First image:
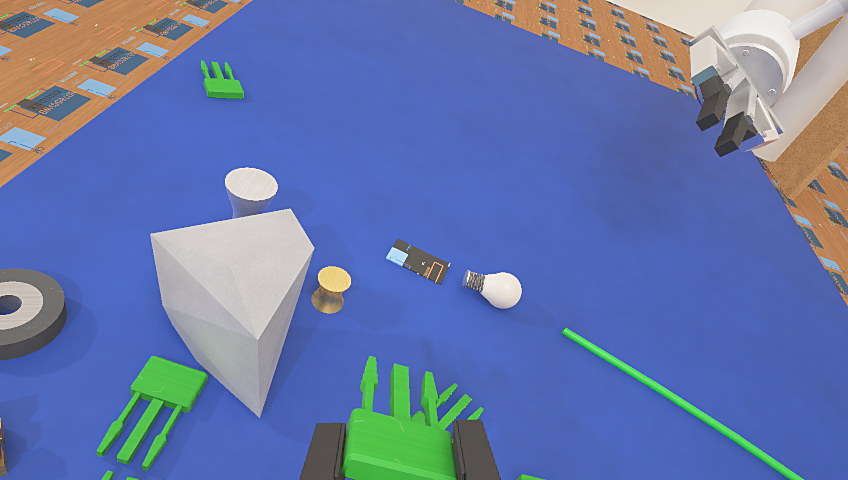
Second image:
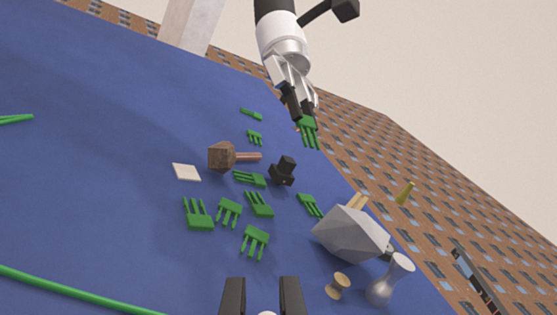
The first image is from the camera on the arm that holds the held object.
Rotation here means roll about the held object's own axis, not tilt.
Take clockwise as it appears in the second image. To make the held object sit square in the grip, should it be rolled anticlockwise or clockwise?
clockwise
